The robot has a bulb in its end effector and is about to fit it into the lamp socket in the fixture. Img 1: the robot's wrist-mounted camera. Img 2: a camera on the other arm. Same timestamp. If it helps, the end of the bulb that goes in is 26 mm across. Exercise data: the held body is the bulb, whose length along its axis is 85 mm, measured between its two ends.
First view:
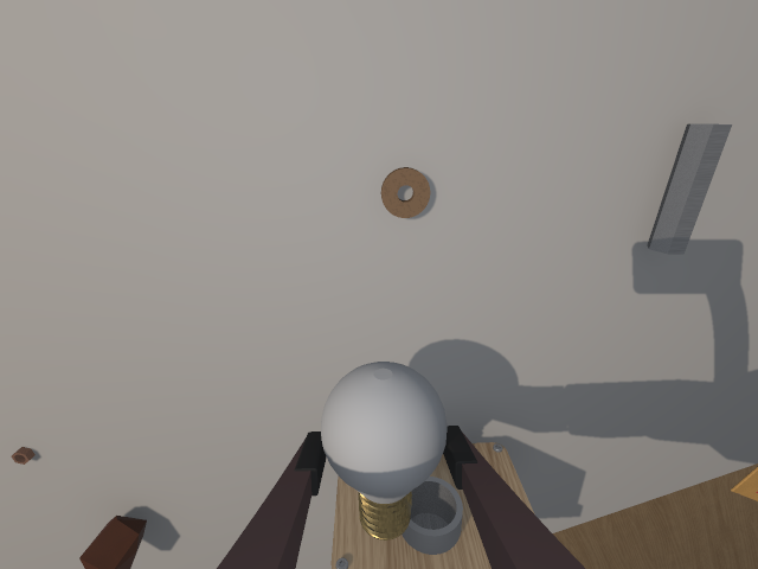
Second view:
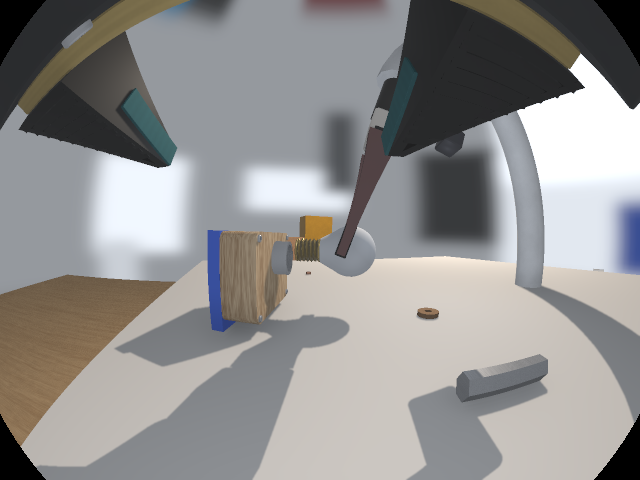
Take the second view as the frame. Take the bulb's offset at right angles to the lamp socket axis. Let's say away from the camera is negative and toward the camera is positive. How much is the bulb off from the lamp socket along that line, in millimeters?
-23.0 mm

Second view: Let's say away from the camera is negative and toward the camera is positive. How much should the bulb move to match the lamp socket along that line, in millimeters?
+23.0 mm

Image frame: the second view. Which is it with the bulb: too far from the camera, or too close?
Too far from the camera, 23.0 mm.

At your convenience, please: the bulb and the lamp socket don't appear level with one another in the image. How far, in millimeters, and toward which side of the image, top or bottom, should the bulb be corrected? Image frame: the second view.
Toward the bottom, 9.1 mm
